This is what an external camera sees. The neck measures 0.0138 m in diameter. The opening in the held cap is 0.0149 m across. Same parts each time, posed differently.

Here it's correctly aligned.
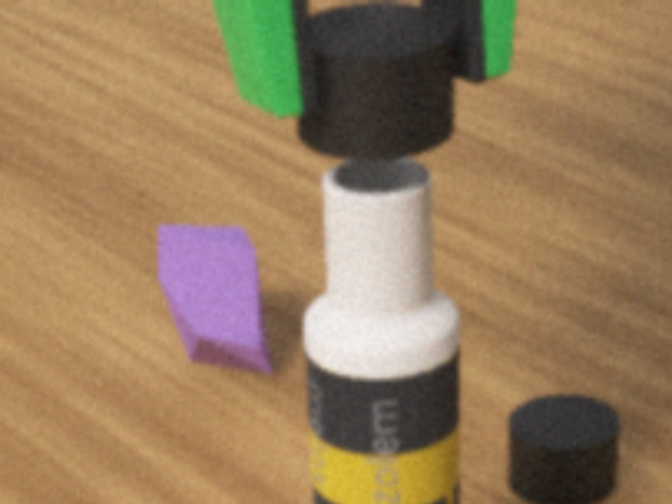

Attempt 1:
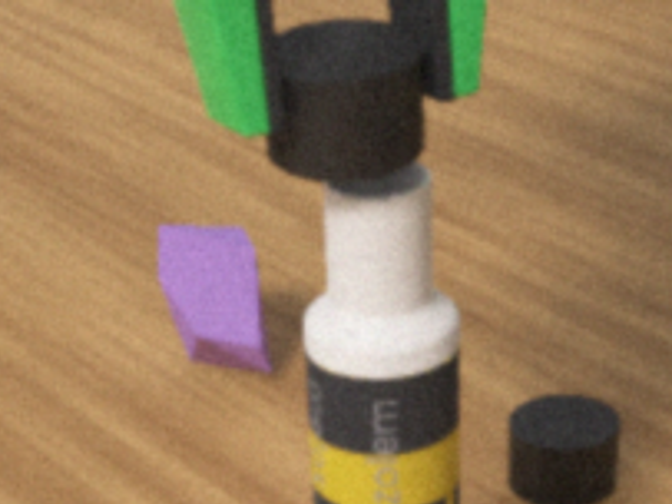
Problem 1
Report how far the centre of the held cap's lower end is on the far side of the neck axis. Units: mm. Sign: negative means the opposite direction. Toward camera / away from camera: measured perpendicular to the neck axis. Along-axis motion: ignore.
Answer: -1.9
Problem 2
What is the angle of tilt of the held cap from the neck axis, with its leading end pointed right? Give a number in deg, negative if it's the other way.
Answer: 0
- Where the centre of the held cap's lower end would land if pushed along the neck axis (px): (347, 183)

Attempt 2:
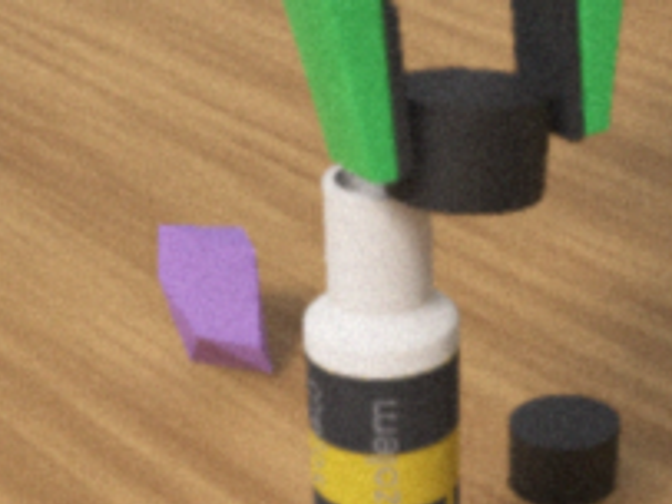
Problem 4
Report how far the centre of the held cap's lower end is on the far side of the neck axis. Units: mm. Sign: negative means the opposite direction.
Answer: -9.3
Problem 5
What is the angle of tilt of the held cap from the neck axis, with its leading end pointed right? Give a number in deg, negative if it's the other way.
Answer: -4
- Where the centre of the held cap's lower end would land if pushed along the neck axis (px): (463, 203)
